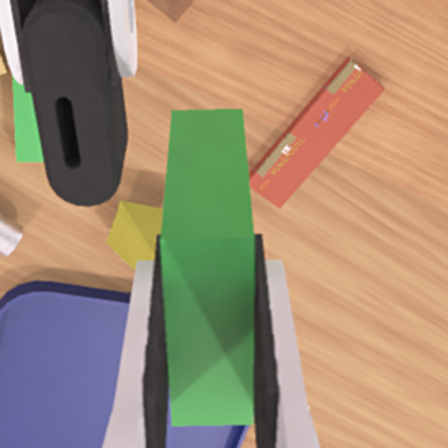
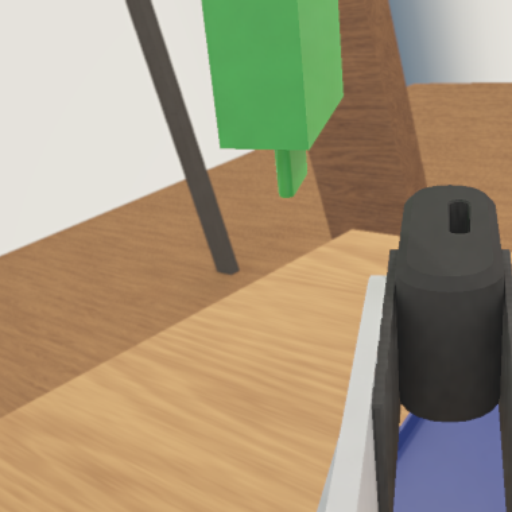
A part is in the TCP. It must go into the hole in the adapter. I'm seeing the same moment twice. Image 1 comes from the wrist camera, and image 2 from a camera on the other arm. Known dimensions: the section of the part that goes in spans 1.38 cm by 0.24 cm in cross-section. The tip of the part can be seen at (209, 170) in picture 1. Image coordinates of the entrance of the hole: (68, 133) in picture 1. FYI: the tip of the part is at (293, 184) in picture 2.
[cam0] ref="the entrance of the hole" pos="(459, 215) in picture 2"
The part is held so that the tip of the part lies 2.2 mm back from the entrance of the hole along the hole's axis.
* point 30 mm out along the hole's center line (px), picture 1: (45, 205)
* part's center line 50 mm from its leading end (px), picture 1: (209, 312)
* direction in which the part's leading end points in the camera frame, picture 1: [0.00, -0.59, 0.81]
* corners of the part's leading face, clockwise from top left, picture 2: (294, 172), (308, 172), (293, 197), (278, 197)
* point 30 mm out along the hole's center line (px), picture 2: (460, 11)
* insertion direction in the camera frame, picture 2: [0.00, 0.88, 0.48]
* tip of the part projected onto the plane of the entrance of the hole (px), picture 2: (294, 197)
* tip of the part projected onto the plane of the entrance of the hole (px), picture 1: (208, 165)

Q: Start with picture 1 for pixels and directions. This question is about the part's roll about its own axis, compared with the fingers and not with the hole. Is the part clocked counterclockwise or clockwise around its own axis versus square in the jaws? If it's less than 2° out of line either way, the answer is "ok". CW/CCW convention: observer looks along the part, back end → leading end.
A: ok

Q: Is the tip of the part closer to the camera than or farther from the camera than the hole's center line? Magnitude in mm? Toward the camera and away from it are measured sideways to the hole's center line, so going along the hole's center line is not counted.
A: farther, 1.5 mm

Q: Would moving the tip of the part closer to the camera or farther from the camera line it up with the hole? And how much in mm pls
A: closer, 1.5 mm

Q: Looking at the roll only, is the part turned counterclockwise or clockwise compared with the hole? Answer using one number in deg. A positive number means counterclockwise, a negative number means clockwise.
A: -2

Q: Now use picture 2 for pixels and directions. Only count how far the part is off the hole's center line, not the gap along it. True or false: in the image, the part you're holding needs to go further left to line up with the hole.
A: False
